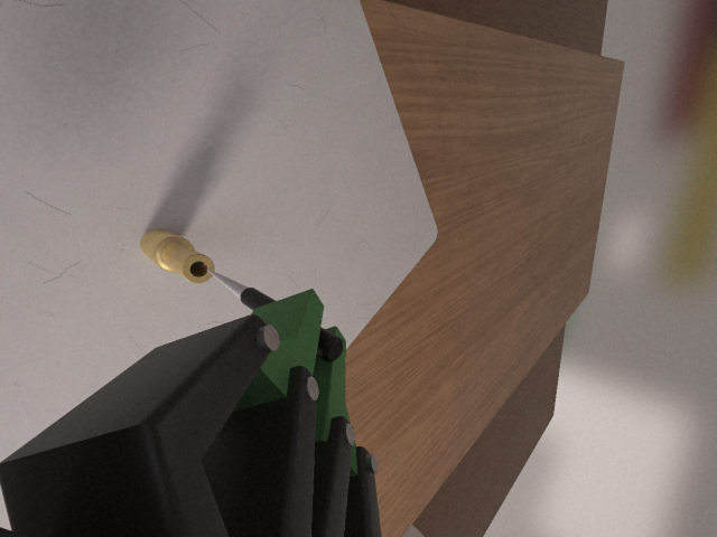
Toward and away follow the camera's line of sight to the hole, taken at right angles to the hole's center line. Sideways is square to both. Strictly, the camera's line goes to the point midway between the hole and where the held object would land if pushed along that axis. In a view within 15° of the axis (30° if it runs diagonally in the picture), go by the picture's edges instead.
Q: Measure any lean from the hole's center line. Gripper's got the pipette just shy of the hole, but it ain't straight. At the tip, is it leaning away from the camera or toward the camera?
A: Toward

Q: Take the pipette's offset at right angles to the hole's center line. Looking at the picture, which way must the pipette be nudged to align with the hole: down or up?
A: Down

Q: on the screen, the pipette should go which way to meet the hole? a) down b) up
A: a

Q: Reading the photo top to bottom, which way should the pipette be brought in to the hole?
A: Toward the bottom

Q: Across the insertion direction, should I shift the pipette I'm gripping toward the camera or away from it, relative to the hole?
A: I should shift it toward the camera.

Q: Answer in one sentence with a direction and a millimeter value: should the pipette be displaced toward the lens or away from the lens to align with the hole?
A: It should be displaced 0.9 mm toward the lens.

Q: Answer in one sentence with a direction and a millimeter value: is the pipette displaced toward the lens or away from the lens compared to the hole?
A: It is displaced 0.9 mm away from the lens.
